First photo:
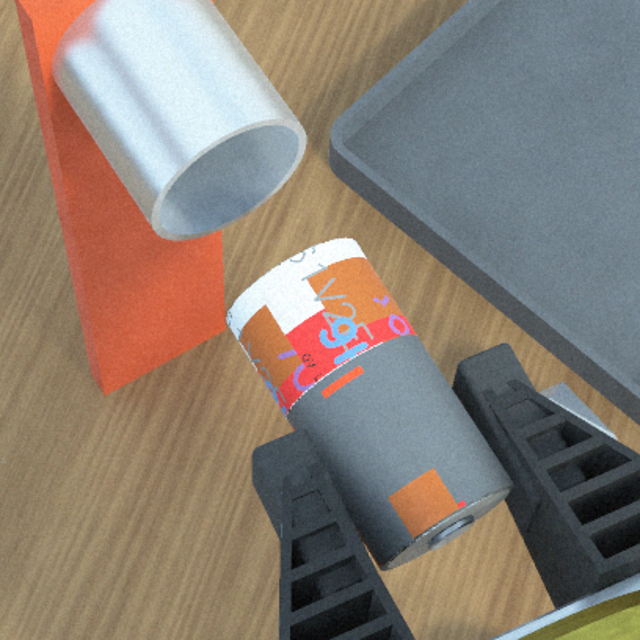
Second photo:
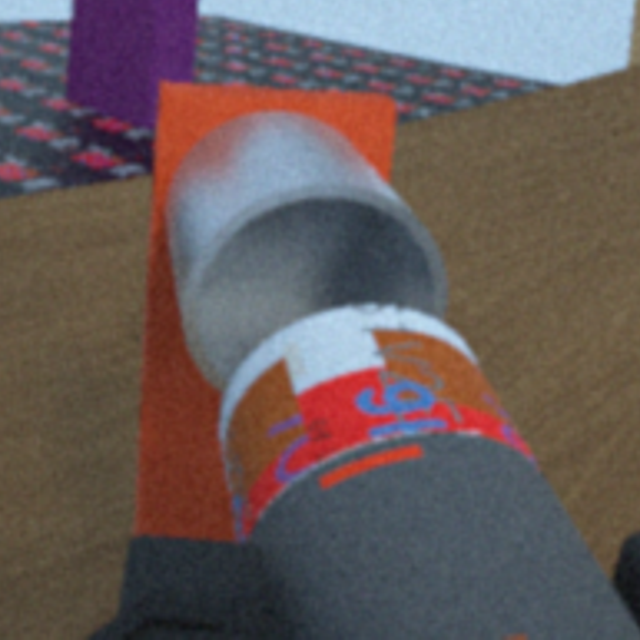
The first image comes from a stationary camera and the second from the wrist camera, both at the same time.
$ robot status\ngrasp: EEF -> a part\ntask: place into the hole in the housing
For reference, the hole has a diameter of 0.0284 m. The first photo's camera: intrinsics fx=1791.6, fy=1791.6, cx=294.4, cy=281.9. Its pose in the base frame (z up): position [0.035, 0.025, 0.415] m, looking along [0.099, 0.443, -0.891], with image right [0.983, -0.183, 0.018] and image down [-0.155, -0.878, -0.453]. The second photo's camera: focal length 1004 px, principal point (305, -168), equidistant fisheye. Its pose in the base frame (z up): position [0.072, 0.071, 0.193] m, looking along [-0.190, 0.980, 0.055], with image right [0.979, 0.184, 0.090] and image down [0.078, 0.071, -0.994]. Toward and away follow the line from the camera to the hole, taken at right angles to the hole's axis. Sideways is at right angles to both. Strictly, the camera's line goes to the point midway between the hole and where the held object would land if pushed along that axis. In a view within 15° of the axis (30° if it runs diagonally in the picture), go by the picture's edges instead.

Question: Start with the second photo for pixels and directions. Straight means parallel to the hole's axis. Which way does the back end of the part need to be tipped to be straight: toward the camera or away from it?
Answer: The back end needs to be tipped toward the camera.
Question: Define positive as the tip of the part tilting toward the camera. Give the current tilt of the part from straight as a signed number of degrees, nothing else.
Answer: 6
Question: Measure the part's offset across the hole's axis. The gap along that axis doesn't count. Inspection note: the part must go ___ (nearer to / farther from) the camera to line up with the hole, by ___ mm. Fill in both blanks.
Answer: Nearer to, 1.5 mm
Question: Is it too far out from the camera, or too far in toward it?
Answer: Too far out from the camera, 1.5 mm.
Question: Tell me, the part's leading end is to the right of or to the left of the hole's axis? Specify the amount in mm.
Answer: left, 1.5 mm
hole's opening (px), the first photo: (230, 181)
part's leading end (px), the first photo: (290, 281)
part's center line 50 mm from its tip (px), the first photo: (448, 529)
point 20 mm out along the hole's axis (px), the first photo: (290, 268)
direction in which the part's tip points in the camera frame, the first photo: [-0.52, -0.81, 0.27]
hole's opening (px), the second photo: (318, 308)
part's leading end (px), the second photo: (352, 412)
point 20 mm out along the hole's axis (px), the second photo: (357, 388)
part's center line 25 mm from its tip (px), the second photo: (417, 587)
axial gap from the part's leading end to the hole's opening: 21.3 mm
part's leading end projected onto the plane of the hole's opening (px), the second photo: (311, 323)
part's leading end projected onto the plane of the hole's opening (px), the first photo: (226, 188)
